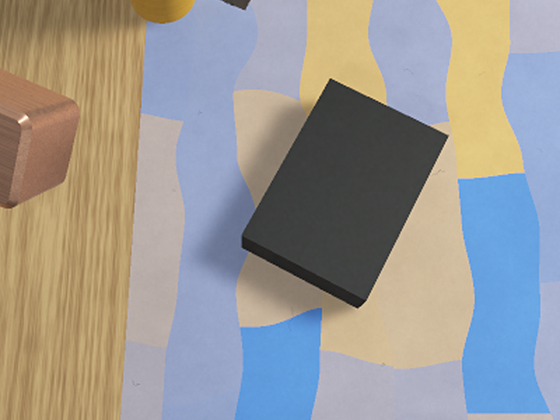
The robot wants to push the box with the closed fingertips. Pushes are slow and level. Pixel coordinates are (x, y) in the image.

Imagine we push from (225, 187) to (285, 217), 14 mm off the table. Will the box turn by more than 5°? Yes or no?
Yes
